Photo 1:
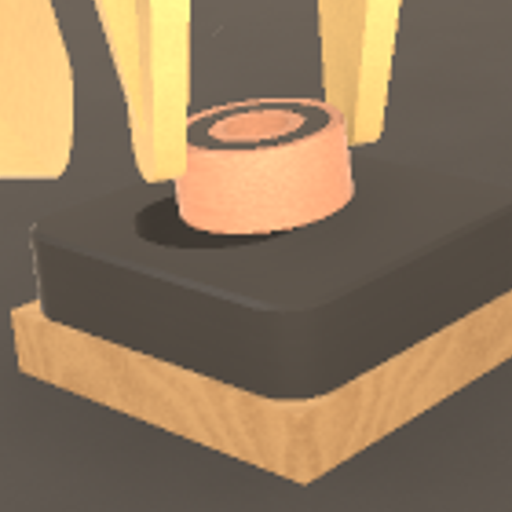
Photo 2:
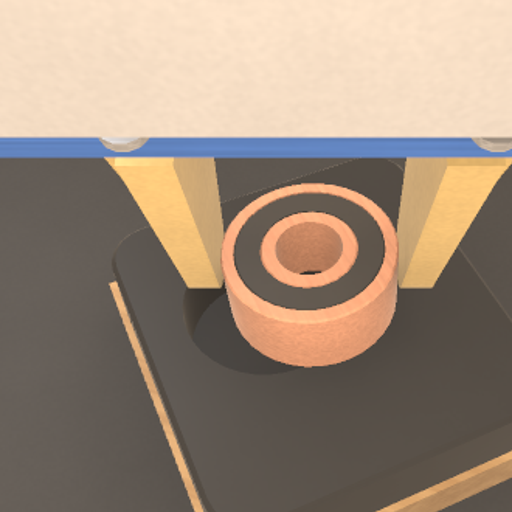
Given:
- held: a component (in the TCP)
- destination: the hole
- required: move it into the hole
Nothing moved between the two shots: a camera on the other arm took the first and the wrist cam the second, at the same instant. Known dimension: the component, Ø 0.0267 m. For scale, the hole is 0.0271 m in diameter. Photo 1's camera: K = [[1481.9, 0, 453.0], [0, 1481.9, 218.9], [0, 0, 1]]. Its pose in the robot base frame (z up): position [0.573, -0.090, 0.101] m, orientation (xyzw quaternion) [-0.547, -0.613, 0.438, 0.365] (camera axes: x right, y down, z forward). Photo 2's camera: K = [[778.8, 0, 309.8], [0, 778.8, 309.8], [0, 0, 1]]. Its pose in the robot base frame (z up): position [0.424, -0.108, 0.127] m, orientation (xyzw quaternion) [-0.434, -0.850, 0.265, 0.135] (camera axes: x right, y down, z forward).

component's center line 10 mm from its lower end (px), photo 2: (309, 256)
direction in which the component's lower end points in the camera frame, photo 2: [0.06, 0.57, 0.82]
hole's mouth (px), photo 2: (266, 302)
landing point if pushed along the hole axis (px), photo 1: (267, 205)
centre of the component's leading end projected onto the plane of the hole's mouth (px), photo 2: (313, 298)
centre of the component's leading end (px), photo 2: (313, 295)

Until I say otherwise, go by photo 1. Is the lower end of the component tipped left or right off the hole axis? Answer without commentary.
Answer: right

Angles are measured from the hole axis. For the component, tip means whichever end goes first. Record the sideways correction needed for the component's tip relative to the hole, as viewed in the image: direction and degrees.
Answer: Left, 3°
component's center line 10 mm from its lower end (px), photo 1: (258, 138)
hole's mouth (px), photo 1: (221, 216)

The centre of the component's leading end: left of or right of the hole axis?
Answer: right

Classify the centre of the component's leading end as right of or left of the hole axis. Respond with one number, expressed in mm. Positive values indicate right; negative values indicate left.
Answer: 7.0
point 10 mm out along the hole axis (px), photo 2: (263, 264)
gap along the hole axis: 0.9 mm
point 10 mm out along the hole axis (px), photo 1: (216, 153)
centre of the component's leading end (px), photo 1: (266, 199)

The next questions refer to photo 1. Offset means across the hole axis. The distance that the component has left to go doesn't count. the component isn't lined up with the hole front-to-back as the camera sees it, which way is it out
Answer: back, away from the camera

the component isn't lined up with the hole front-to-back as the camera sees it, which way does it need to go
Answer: forward, toward the camera

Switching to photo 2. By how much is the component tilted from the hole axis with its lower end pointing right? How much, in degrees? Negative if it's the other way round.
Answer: 3
